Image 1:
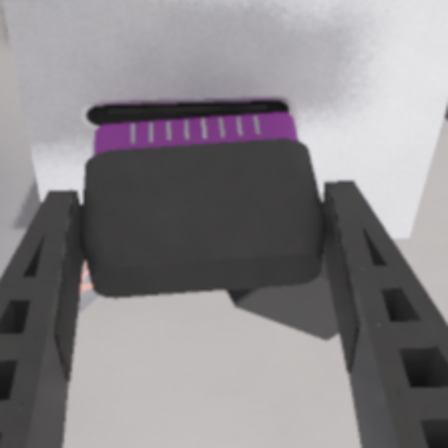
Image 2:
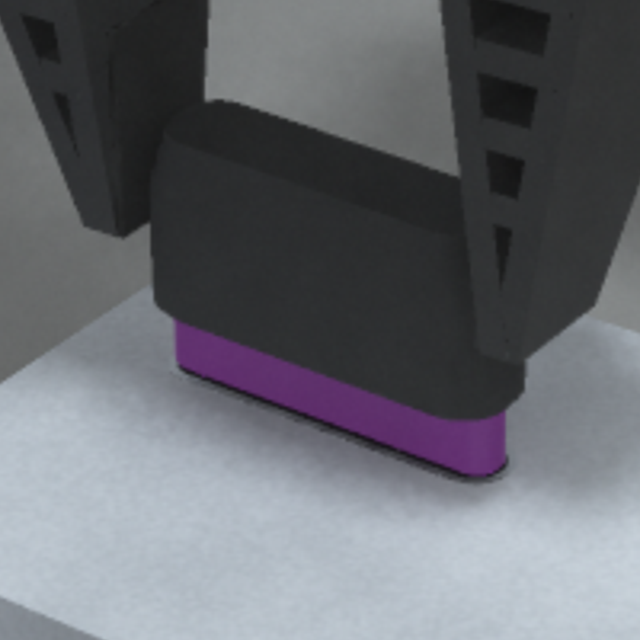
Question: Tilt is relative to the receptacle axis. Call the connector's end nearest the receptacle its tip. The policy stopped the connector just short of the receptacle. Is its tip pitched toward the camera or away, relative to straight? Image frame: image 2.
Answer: Its tip is pitched away from the camera.
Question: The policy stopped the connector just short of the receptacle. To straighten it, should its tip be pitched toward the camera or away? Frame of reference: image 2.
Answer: Its tip should be pitched toward the camera.
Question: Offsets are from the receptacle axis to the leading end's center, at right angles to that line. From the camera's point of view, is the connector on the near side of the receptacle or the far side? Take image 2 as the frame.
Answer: The near side.
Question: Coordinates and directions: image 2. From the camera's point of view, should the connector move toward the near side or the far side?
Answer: Toward the far side.
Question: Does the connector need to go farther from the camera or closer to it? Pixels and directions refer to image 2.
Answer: Farther from the camera, by 1.9 mm.
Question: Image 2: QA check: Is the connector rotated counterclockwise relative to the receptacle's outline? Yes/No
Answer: Yes
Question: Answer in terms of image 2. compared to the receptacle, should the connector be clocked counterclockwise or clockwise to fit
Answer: clockwise
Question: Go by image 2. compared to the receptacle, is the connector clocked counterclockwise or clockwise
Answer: counterclockwise
